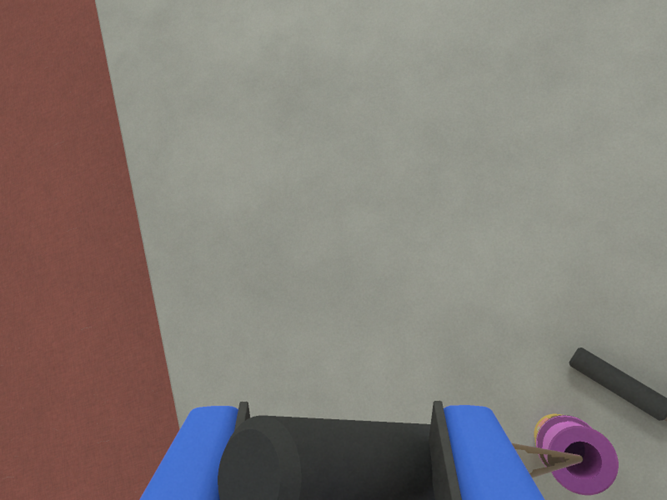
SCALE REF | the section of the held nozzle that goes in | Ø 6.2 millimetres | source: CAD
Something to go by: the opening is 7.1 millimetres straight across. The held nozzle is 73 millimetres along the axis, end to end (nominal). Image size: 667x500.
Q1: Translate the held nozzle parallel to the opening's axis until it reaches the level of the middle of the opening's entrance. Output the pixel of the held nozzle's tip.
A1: [569, 450]
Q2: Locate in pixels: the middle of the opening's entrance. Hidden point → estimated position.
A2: [582, 460]
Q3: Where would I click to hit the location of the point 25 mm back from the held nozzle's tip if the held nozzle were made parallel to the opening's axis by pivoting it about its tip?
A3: [594, 474]
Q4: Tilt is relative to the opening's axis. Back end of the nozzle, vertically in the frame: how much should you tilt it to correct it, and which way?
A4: 2°, down
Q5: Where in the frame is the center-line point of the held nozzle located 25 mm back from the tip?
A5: [518, 462]
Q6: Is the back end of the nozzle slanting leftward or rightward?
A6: It slants leftward.
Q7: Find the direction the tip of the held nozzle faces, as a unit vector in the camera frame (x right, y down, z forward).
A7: [0.64, 0.25, 0.73]
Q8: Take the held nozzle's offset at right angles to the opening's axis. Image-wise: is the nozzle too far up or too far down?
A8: Too far up
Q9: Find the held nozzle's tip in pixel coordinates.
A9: [578, 458]
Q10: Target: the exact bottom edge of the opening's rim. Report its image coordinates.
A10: [584, 479]
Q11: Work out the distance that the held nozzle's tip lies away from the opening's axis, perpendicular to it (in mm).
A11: 2.8
